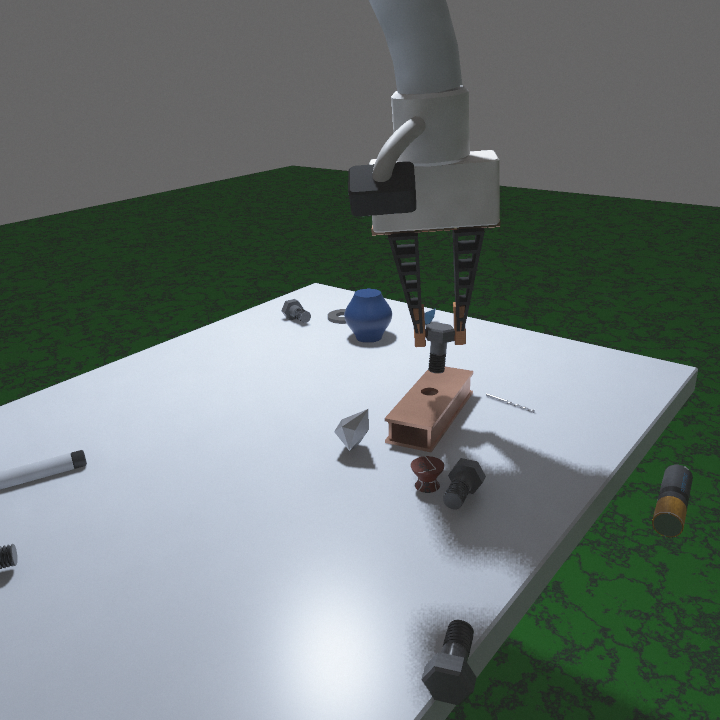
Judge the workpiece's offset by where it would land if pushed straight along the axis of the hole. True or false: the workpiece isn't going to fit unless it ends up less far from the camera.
False
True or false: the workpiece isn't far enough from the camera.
True
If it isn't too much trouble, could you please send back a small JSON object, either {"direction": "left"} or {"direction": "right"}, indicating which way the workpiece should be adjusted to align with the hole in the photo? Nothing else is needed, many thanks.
{"direction": "left"}
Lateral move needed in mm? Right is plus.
-6 mm
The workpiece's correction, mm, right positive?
-6 mm
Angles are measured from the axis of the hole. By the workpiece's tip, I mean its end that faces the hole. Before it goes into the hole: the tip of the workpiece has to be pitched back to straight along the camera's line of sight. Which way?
Away from the lens
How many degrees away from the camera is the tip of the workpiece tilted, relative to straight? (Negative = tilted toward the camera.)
-4°
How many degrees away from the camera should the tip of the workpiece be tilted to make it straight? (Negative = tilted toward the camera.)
4°
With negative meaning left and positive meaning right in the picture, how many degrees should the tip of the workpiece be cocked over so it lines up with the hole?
4°
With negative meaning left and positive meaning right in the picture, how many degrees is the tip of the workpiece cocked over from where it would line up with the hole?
-4°
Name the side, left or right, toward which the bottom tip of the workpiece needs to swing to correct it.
right
